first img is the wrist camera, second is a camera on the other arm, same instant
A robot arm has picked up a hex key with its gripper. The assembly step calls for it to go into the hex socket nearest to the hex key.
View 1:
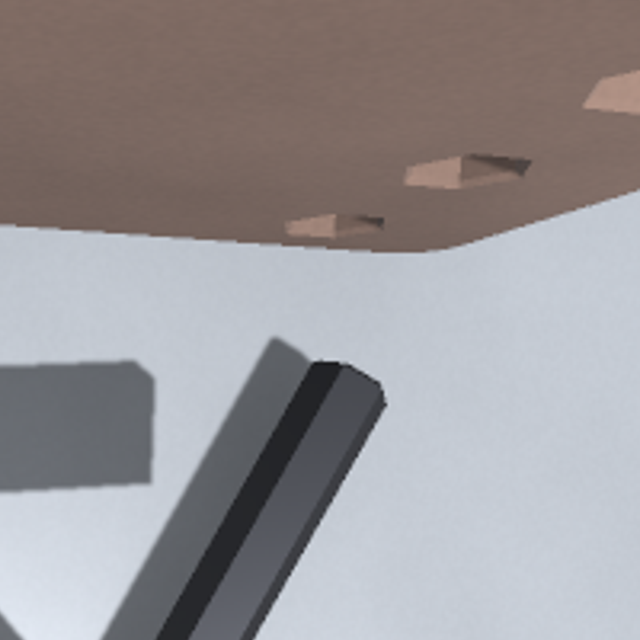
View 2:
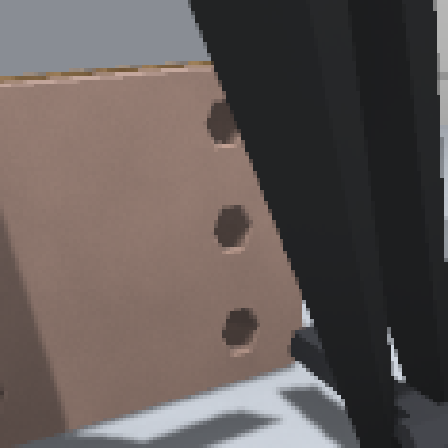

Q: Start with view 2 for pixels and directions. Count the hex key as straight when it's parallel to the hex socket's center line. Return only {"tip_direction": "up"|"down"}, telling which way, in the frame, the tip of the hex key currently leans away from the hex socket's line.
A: {"tip_direction": "up"}
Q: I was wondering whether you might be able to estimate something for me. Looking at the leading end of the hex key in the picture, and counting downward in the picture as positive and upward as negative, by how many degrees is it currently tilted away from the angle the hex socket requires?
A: -9°
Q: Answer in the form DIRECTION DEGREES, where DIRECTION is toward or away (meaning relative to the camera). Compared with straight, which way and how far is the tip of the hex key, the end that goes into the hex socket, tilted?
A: away 28
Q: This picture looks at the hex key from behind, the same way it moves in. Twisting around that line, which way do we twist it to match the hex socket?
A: Clockwise.
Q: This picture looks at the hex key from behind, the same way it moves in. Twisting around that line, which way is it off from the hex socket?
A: Counterclockwise.
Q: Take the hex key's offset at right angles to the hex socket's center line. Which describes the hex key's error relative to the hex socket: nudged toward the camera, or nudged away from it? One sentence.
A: It's nudged away from the camera.
